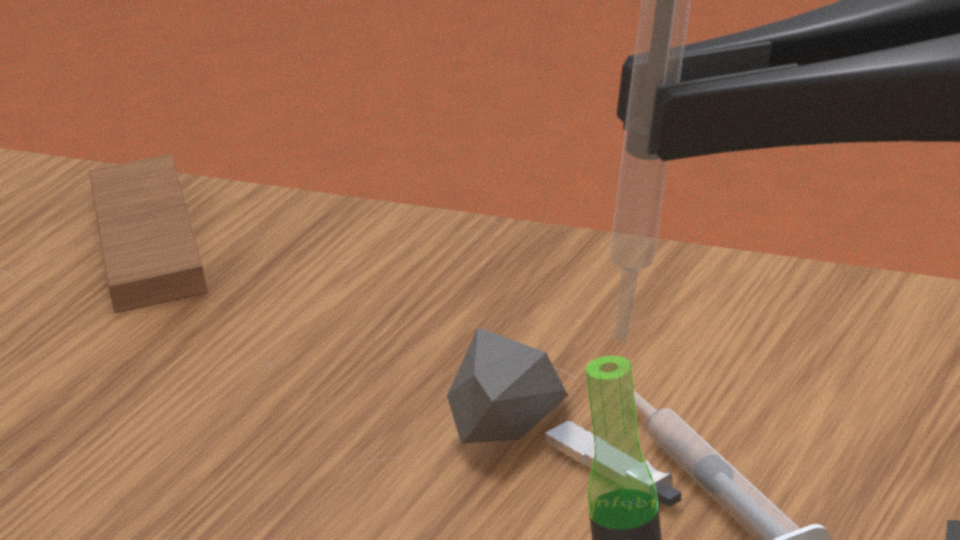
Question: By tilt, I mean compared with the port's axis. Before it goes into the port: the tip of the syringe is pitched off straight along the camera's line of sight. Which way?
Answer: Away from the lens
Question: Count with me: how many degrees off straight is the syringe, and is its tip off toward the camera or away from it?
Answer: 5 degrees, away from the camera.
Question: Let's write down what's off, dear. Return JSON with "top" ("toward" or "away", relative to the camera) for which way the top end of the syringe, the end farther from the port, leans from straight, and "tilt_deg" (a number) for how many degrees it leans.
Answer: {"top": "toward", "tilt_deg": 5}
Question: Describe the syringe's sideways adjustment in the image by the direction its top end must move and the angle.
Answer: Left, 11°
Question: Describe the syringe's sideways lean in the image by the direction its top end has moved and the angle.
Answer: Right, 11°
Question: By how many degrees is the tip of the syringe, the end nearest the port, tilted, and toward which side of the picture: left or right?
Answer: 11° to the left
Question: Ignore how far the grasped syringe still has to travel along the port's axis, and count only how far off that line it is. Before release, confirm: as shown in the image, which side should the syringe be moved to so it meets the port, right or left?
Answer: Left
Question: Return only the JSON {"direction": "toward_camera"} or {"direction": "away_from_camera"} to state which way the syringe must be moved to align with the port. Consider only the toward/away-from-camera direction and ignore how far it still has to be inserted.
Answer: {"direction": "toward_camera"}
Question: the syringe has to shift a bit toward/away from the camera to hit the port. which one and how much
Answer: toward, 1 mm
